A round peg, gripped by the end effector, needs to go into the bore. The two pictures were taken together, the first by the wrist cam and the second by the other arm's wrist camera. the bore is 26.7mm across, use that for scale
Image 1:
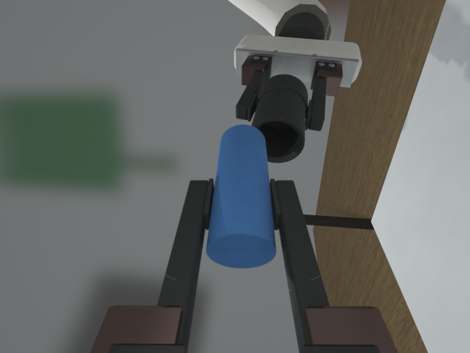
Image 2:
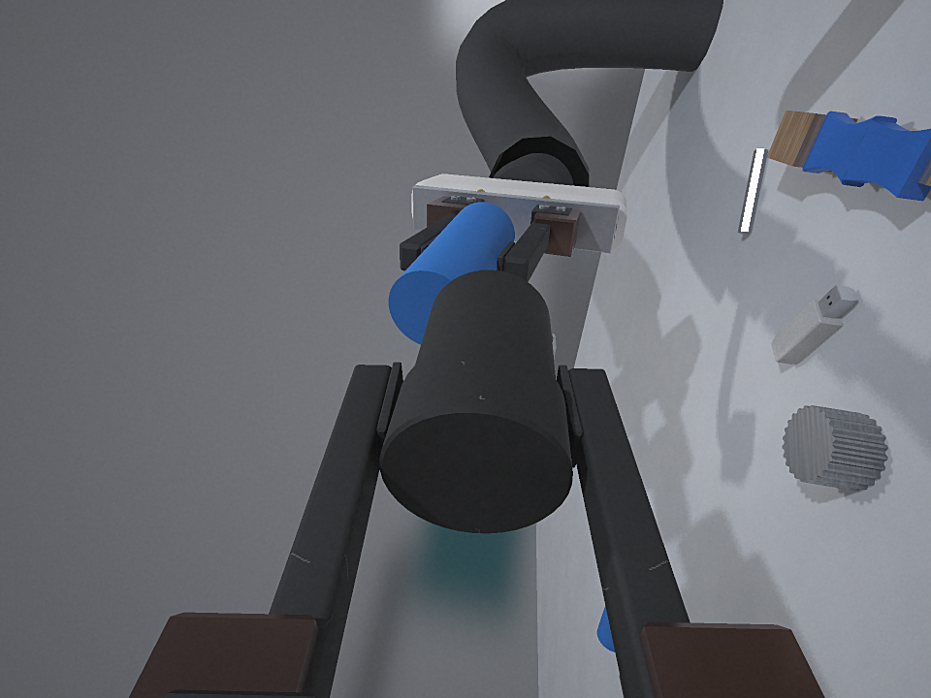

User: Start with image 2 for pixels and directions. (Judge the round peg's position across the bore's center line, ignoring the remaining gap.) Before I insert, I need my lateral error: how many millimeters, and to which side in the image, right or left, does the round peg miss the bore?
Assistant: 17.8 mm, left
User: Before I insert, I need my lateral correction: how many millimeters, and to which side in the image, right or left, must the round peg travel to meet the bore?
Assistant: 17.8 mm, right
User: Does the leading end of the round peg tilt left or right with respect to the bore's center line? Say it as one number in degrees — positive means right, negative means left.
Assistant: -11
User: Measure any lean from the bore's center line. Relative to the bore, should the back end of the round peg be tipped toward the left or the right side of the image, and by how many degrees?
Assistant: Toward the left side, 11 degrees
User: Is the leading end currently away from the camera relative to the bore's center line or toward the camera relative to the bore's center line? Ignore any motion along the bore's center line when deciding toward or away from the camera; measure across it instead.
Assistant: away
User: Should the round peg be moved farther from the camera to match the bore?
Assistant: No
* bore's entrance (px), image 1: (275, 142)
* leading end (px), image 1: (242, 144)
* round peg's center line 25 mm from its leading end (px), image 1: (242, 174)
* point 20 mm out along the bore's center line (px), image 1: (272, 165)
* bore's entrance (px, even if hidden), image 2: (489, 323)
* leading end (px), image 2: (429, 311)
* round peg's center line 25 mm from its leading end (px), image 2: (453, 276)
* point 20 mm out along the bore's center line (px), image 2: (493, 288)
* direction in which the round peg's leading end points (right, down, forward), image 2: [-0.26, 0.54, -0.80]
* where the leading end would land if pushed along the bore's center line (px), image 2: (425, 325)
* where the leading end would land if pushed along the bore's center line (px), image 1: (245, 136)
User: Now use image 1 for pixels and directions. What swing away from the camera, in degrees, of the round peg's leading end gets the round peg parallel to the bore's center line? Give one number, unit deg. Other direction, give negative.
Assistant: -4
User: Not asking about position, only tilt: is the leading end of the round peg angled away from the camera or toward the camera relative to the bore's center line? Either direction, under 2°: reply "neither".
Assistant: away
